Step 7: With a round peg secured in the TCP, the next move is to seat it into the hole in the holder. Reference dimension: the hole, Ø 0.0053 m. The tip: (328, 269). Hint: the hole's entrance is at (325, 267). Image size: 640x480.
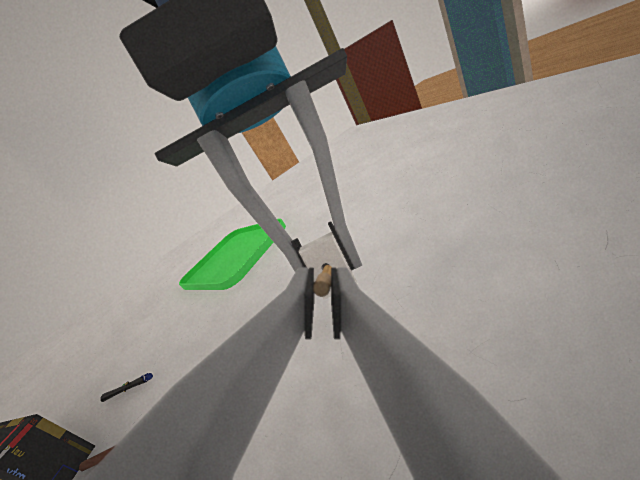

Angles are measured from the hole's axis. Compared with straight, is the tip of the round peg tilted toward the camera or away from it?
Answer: The tip is tilted 5.0° away from the camera.

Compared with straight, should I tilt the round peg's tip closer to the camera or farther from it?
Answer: Closer to the camera.

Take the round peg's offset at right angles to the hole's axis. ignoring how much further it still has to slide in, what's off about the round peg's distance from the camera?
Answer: it's too close
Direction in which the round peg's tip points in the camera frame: [0.10, -0.08, 0.99]
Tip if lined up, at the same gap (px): (326, 271)
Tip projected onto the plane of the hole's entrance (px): (327, 265)
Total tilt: 6.9 degrees
